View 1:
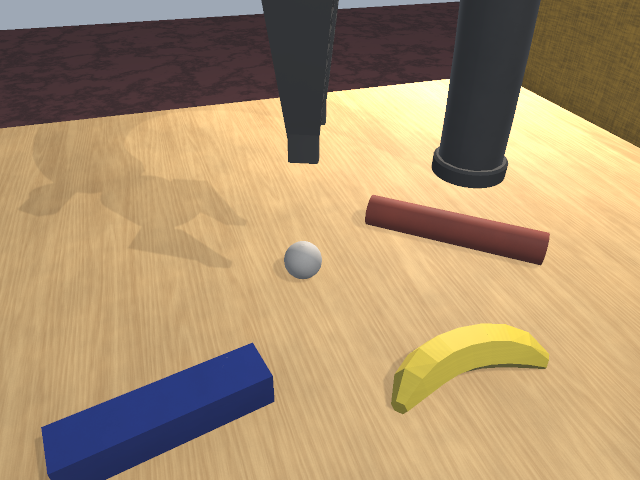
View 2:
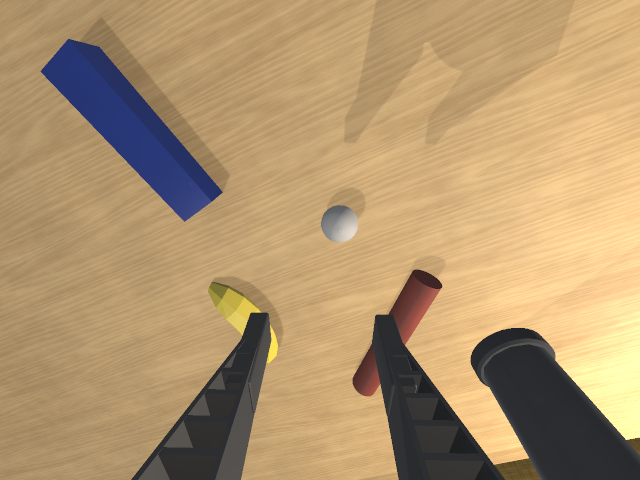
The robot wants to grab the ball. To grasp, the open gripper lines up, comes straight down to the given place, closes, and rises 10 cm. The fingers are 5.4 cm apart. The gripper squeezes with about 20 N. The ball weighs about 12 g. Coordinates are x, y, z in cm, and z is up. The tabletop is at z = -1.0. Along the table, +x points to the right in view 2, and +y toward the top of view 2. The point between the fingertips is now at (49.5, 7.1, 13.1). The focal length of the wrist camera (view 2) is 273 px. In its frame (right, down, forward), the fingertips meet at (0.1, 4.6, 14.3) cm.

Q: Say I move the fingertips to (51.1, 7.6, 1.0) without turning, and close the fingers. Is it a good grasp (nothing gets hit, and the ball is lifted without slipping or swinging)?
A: Yes.

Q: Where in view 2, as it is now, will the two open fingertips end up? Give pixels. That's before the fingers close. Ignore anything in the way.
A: (311, 227) and (370, 227)
